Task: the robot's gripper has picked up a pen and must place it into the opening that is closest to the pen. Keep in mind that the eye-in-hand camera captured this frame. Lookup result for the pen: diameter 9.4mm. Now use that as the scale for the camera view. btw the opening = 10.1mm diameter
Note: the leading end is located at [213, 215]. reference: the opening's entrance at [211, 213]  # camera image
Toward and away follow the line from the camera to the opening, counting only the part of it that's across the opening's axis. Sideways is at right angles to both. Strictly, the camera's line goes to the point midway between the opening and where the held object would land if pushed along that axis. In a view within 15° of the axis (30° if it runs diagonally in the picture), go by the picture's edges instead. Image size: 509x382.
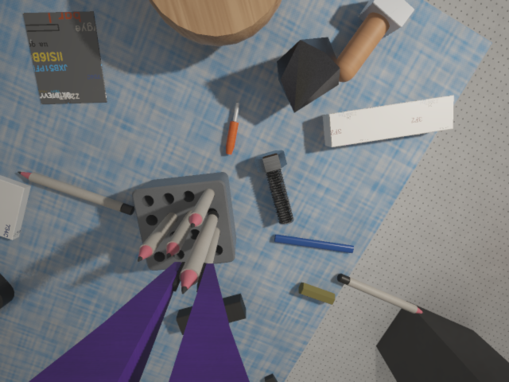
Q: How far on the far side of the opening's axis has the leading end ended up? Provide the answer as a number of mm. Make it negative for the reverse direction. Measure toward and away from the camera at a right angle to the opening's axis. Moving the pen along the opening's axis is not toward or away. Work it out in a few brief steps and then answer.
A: Leading end at [213, 215], opening at [211, 213]
Gap along the axis ≈ 10.9 mm
Pushed straight in, it lands at [214, 211]
Its miss has a component of 2.8 px toward the camera
Scale that way ≈ 1.1 px/mm
Offset = 2.8 / 1.1 = 2.5 mm
Answer: -2.5
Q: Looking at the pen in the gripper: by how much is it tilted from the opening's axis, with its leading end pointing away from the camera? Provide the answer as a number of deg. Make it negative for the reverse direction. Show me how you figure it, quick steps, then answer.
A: Leading end at [213, 215]
50 mm back along its center line: [204, 238]
If it were straight, that would be at [205, 240]
The difference has a component of 1.0 px toward the camera
At about 1.42 px/mm, that's 1.0 / 1.42 = 0.7 mm
Its back end leans asin(0.7 / 50) = 1° that way, so its leading end points away from the camera
Answer: 1
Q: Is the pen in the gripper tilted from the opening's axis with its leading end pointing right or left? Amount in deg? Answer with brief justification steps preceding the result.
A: Leading end at [213, 215]
50 mm back along its center line: [204, 238]
If it were straight, that would be at [205, 240]
The difference has a component of 1.1 px left
At about 1.54 px/mm, that's 1.1 / 1.54 = 0.7 mm
Its back end leans asin(0.7 / 50) = 1° that way, so its leading end points right
Answer: 1° right
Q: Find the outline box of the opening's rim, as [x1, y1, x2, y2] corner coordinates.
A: [205, 207, 217, 219]
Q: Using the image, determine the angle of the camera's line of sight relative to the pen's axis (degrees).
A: 19
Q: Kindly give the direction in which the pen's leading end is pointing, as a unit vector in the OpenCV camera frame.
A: [-0.02, -0.22, 0.98]
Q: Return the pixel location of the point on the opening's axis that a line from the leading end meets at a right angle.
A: [210, 217]
